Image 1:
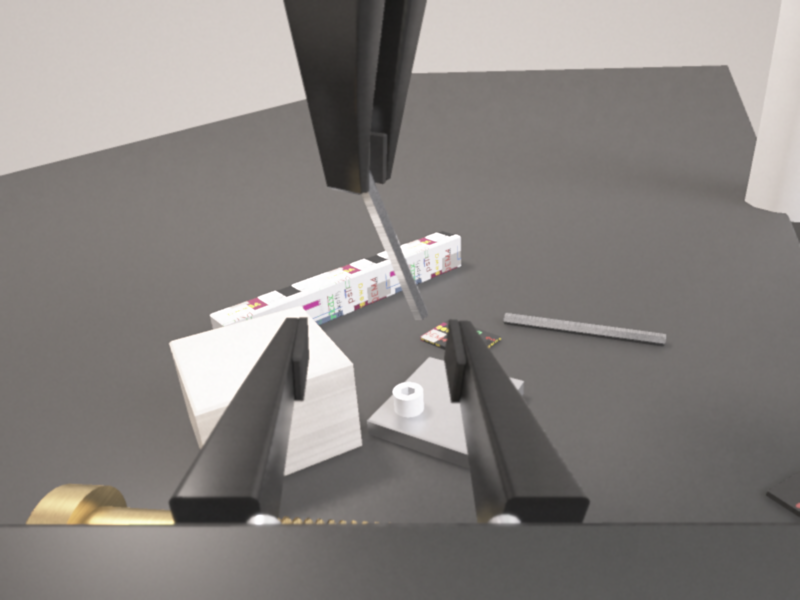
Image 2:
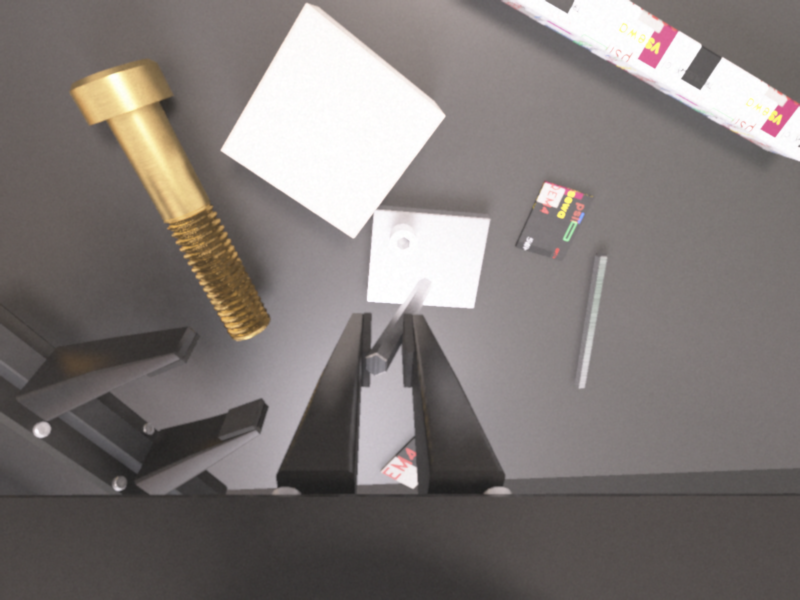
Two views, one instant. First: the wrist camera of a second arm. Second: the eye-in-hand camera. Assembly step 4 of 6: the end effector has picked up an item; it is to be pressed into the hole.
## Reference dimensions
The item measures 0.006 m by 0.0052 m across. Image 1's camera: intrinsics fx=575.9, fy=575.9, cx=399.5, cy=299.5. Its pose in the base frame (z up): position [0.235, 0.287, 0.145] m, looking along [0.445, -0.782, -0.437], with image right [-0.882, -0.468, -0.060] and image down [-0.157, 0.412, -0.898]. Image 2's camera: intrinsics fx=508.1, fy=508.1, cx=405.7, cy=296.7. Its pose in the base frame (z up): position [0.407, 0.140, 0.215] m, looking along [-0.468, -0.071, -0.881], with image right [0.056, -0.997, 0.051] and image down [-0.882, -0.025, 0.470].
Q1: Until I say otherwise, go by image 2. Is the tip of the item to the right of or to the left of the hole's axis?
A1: right
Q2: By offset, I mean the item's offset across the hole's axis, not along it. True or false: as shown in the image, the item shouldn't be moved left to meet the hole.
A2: False
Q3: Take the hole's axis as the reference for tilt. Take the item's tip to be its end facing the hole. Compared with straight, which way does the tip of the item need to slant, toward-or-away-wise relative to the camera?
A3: Toward the camera
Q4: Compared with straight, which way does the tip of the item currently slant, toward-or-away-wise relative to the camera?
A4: Away from the camera
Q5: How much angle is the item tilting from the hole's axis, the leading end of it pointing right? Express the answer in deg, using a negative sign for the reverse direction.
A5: +12
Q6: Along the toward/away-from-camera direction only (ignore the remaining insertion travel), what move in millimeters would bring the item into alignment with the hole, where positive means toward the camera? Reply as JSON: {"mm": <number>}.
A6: {"mm": 5}
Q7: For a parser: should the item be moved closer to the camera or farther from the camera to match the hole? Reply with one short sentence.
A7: It should be moved closer to the camera.
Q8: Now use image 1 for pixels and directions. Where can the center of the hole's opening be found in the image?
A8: [407, 391]
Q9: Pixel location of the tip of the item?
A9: [421, 316]
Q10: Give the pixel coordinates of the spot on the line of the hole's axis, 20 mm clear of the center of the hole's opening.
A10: [404, 346]
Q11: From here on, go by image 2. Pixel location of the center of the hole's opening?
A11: [403, 243]
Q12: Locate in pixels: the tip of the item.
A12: [425, 284]
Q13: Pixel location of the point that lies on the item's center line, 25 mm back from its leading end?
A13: [413, 303]
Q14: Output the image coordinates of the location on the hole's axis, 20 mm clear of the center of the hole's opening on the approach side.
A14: [405, 263]
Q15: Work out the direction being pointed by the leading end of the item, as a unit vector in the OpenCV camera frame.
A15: [0.19, -0.27, 0.94]
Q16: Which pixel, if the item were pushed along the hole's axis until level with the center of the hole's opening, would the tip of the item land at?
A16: [419, 252]
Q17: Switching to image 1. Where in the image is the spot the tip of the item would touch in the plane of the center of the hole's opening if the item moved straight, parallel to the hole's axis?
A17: [425, 383]
